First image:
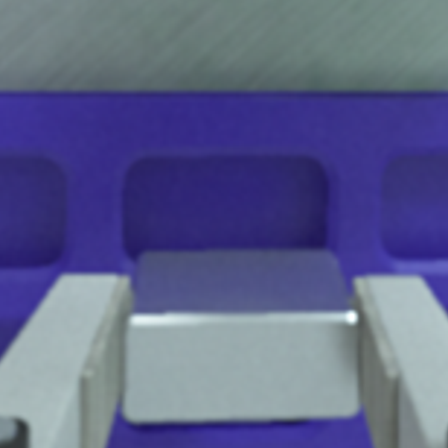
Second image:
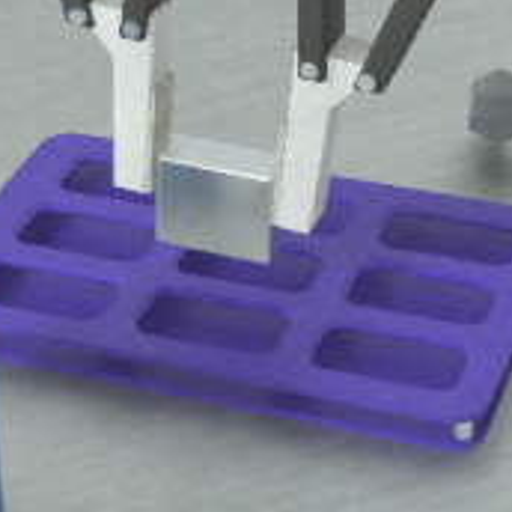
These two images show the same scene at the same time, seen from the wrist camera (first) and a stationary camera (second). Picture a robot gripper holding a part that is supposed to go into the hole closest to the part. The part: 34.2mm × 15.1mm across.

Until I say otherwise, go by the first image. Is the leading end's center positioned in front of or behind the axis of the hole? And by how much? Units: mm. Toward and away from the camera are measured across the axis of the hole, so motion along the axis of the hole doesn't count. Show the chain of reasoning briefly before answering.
The first image: leading end at [236, 292], hole at [226, 212]
The second image: leading end at [219, 241], hole at [212, 319]
Let g be the gap along the axis, d the offset away from the first image's camera, and s the offset to the right in the first image
s ≈ -1.5 mm
In the first image it looks 13.3 mm out along the axis: 0.27 g + 0.96 d + 0.01 s = 13.3
In the second image it looks 21.5 mm out along the axis: 0.83 g + 0.56 d + 0.07 s = 21.5
Solving: g = 20.6 mm, d = 8.1 mm
So: 8.1 mm behind
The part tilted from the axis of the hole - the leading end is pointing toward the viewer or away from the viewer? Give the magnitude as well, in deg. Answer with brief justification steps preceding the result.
If it were straight, the part would be seen about 21° from end-on
It's seen about 22° from end-on
Its tail end leans 22 - 21 = 1° away from the viewer, so its leading end points toward the viewer
So: 1 degree toward
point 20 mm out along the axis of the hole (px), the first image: [234, 244]
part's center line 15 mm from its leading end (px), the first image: [239, 332]
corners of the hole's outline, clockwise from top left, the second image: [158, 286], [293, 311], [268, 353], [130, 326]
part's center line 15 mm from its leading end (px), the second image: [221, 193]
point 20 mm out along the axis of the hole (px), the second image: [210, 258]
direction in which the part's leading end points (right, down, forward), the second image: [-0.03, 0.83, 0.56]
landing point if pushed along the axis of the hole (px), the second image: [220, 303]
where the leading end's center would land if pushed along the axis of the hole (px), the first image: [228, 253]
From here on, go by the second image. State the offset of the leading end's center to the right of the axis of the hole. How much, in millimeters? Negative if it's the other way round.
2.5
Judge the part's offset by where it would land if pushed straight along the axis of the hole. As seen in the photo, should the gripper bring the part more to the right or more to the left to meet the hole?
It should bring it more to the left.
